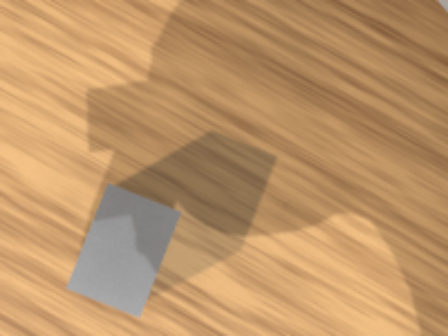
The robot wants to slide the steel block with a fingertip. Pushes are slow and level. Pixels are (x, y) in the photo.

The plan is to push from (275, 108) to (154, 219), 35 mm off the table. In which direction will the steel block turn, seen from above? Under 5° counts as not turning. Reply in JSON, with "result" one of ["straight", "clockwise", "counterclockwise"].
{"result": "straight"}
